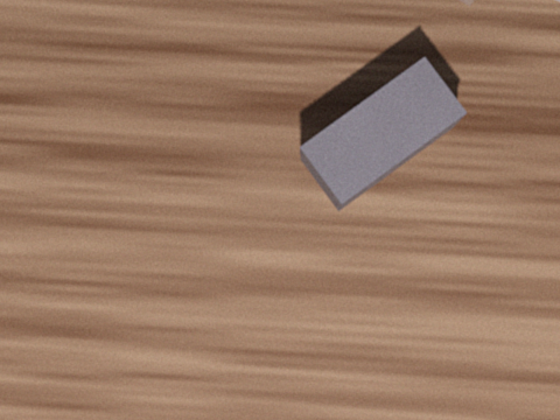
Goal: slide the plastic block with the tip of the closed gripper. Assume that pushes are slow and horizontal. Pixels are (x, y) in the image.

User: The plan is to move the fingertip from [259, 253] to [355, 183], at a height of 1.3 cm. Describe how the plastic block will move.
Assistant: It slides, and turns counterclockwise by about 20° (seen from above).
